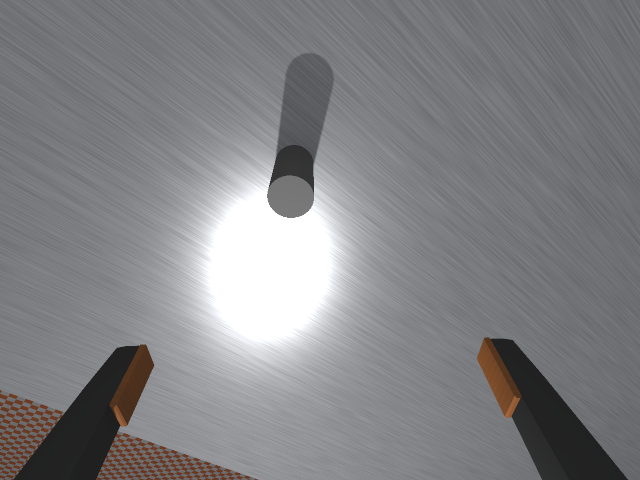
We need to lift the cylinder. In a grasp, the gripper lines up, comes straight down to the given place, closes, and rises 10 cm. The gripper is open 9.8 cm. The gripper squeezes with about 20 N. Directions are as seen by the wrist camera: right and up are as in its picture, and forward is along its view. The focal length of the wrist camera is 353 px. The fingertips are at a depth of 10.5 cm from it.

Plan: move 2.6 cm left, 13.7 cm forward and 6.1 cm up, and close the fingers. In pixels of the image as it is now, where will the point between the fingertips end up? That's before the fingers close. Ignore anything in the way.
[280, 199]

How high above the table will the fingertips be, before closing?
1.9 cm

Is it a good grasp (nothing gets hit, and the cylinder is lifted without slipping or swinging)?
No.
